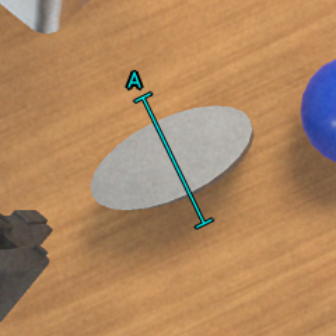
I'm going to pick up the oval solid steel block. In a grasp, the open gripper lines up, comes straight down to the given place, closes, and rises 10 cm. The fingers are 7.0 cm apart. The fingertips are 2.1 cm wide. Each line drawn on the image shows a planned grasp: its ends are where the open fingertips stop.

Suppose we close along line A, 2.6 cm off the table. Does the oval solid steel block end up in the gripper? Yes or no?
Yes
